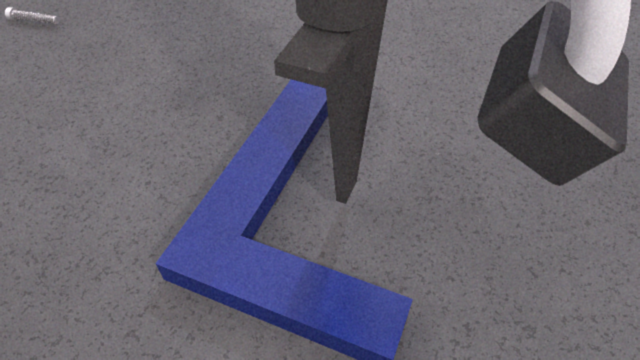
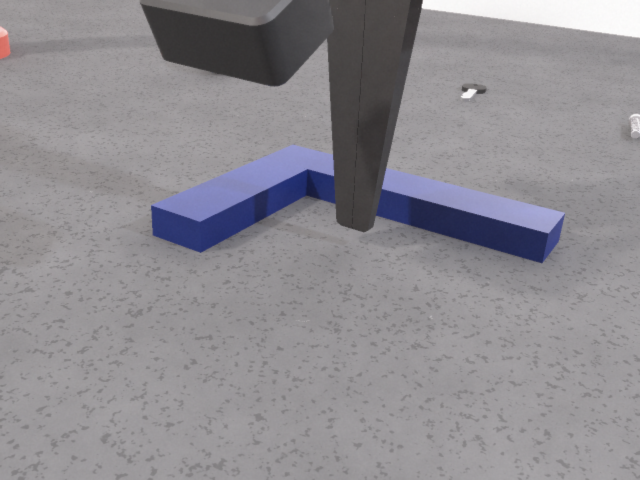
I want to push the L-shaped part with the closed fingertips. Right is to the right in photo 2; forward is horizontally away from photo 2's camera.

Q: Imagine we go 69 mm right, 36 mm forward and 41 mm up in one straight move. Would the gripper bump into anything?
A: No
